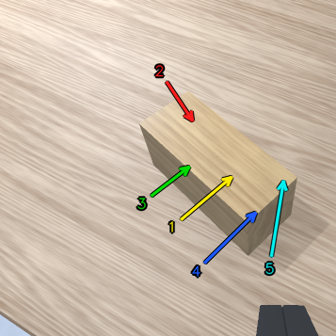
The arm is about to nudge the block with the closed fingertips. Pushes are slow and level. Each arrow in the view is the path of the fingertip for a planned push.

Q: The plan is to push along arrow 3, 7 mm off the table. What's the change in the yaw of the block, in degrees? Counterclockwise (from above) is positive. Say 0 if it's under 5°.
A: -20
